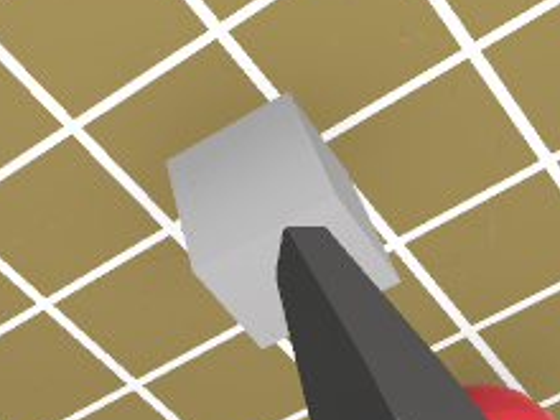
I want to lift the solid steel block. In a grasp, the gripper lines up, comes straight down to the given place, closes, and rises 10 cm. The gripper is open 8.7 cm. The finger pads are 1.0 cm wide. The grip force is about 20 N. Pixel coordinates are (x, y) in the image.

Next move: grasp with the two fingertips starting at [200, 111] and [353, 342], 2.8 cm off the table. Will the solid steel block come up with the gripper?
Yes
